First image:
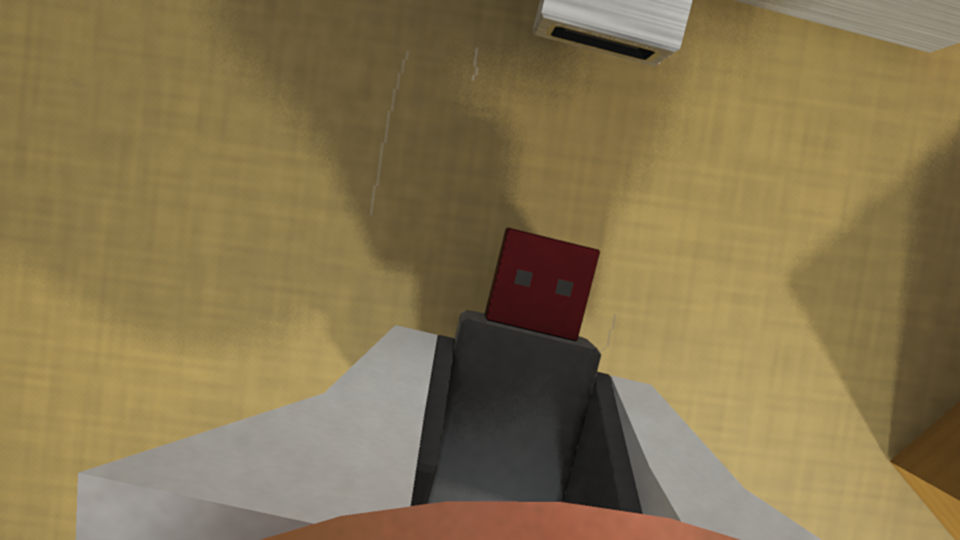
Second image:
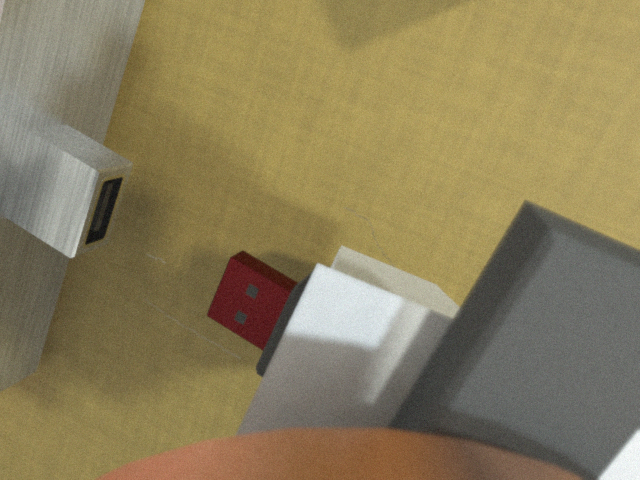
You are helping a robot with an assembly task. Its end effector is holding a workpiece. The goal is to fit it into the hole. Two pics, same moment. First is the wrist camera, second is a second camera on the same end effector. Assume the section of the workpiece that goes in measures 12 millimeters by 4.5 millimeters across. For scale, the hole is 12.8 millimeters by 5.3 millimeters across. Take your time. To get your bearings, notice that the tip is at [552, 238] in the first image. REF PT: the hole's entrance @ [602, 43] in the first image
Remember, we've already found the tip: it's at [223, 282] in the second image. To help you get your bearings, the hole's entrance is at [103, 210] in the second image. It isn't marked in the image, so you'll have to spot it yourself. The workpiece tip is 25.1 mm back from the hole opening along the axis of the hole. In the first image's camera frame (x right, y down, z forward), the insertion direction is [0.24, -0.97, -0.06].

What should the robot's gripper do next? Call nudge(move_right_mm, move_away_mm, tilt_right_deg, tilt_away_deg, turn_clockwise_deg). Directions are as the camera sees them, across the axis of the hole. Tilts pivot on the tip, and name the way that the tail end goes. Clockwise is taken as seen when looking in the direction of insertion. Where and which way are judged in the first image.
nudge(0.1, -0.3, 0, 0, 0)
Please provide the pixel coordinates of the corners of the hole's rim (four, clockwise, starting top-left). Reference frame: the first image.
[555, 24], [656, 51], [645, 60], [549, 35]
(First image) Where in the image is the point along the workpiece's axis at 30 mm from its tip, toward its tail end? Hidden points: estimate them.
[496, 462]
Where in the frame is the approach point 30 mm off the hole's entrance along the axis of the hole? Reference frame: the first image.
[544, 275]
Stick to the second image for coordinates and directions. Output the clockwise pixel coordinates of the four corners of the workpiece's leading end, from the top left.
[229, 256], [242, 249], [218, 306], [205, 316]
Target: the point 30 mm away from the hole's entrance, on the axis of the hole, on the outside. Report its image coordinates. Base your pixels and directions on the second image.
[247, 297]
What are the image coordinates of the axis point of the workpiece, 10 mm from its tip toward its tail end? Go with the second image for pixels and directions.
[274, 313]
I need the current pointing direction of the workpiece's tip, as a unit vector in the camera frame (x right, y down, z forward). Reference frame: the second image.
[-0.85, -0.49, 0.18]
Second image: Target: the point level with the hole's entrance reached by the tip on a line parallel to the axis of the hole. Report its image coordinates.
[104, 210]
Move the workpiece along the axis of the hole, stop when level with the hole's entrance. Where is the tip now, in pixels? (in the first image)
[600, 43]
